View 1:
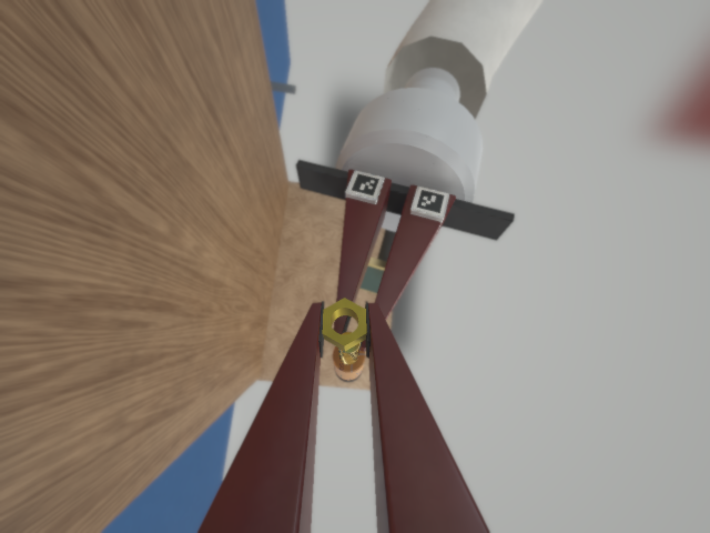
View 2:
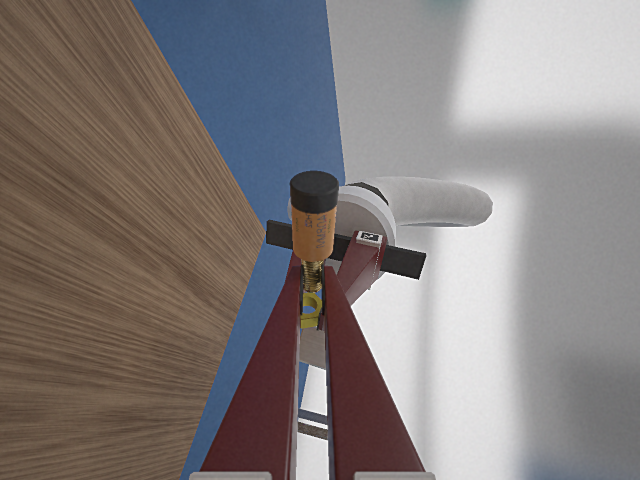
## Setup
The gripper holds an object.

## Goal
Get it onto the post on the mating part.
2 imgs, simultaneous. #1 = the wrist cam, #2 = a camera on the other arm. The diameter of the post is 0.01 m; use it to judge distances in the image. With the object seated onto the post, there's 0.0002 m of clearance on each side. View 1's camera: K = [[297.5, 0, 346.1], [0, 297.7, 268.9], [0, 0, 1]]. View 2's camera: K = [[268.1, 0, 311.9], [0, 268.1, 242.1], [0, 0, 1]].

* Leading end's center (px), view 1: [345, 327]

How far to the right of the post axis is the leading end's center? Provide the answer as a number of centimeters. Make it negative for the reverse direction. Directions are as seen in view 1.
-0.18

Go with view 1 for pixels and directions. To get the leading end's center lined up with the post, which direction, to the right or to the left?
Right
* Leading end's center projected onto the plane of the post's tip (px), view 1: [345, 338]
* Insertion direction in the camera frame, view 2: [0.02, -0.75, -0.67]
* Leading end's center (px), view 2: [307, 304]
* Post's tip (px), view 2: [312, 285]

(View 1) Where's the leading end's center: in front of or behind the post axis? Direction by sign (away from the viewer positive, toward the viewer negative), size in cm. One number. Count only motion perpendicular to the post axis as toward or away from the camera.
+0.17
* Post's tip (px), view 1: [349, 342]
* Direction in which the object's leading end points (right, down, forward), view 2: [0.03, -0.74, -0.67]
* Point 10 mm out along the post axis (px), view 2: [311, 298]
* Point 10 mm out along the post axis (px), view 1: [349, 335]
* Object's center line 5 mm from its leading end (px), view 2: [307, 310]
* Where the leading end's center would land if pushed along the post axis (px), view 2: [307, 287]
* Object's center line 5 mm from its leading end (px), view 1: [344, 323]
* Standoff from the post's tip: 1.43 cm

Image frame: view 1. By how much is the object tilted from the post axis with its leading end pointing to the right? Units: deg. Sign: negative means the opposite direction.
+1
